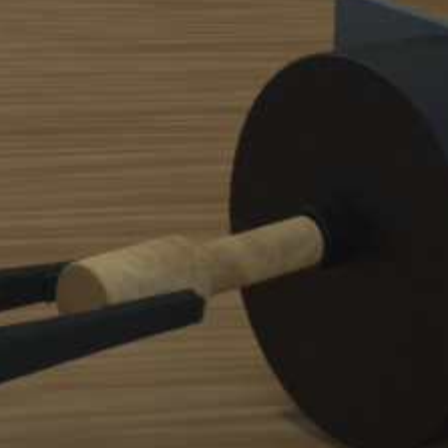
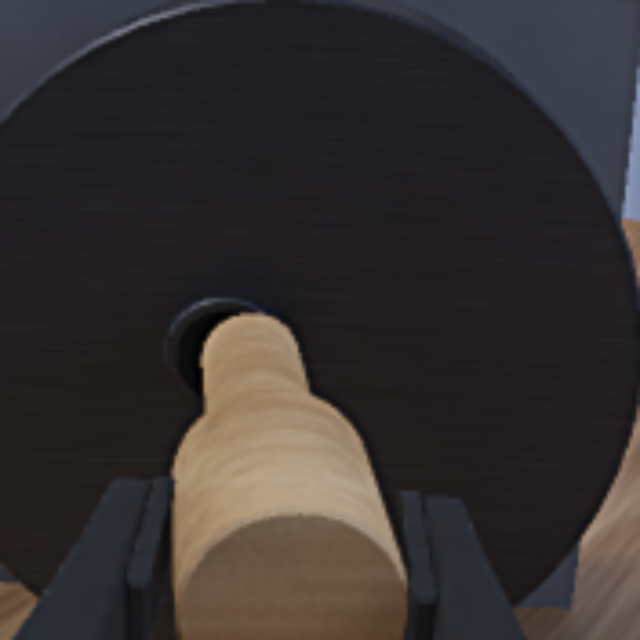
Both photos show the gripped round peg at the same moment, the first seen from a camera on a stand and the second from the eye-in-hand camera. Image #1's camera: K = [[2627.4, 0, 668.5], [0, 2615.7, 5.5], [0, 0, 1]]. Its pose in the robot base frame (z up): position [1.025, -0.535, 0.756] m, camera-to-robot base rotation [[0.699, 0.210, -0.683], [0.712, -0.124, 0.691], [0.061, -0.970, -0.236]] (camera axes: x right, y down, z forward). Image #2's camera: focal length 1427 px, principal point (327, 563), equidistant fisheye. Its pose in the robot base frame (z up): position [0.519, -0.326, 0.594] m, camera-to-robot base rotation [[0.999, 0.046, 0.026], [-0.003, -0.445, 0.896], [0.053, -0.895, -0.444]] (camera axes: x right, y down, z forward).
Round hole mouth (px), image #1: (308, 238)
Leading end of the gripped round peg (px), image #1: (309, 239)
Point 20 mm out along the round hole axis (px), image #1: (244, 252)
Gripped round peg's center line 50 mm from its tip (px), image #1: (156, 284)
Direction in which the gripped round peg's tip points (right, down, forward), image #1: [0.64, -0.15, 0.75]
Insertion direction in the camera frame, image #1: [0.71, -0.12, 0.69]
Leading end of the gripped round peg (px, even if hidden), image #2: (250, 357)
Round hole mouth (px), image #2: (224, 357)
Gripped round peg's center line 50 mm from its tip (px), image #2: (276, 513)
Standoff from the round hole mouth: 2.5 mm
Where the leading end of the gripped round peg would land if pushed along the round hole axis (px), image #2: (251, 351)
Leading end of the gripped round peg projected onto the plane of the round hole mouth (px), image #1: (317, 238)

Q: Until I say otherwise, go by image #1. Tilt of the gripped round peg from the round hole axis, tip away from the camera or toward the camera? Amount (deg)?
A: Away, 5°

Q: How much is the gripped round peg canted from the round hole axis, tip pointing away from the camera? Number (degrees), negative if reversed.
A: 5

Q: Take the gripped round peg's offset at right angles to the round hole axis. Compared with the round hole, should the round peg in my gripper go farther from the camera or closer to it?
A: It should go farther from the camera.

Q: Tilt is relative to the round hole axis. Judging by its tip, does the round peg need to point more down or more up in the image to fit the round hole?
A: down
